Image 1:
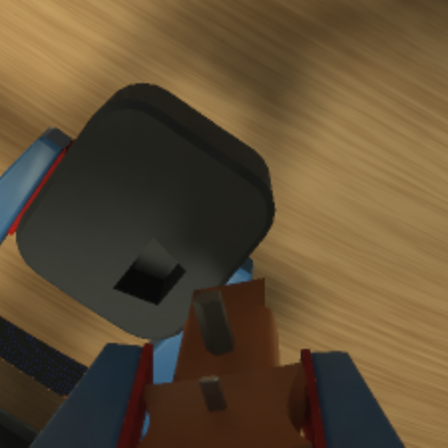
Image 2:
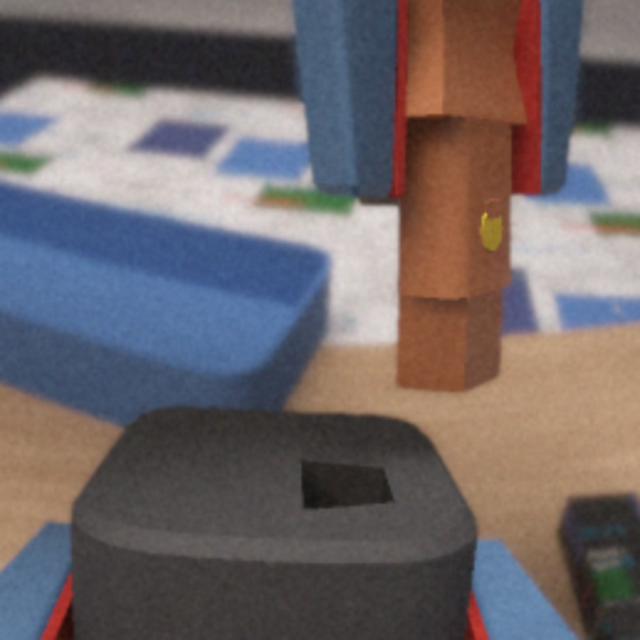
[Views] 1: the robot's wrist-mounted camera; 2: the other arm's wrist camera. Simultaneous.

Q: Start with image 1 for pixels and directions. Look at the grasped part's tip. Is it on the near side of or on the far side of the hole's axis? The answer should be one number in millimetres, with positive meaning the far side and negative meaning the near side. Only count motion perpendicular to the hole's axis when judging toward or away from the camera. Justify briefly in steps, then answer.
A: Image 1: tip at (233, 301), hole at (152, 276)
Image 2: tip at (453, 381), hole at (345, 483)
Let g be the gap along the axis, d the offset away from image 1's camera, and s the offset to the right in image 1
s ≈ 13.2 mm
In image 1 it looks 0.7 mm out along the axis: 0.48 g + 0.87 d - 0.11 s = 0.7
In image 2 it looks 10.5 mm out along the axis: 0.93 g - 0.31 d + 0.2 s = 10.5
Solving: g = 7.8 mm, d = -1.8 mm
=> -1.8

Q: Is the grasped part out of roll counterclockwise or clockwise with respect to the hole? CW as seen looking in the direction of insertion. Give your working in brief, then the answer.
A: Across its tip, its midline runs from (201, 306) to (266, 295)
Matched to the hole, that would run from (214, 322) to (253, 278)
So it's rolled about 42° clockwise
=> Clockwise

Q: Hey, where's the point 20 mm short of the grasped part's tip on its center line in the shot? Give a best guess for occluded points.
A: (228, 374)

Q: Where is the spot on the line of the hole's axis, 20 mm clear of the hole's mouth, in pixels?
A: (134, 341)

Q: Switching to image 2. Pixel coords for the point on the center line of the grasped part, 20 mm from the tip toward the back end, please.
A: (456, 180)

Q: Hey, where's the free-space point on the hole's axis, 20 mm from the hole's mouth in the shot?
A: (357, 267)

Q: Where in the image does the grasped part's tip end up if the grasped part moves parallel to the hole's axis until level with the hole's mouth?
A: (448, 454)

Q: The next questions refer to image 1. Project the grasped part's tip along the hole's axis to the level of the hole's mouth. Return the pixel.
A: (233, 278)
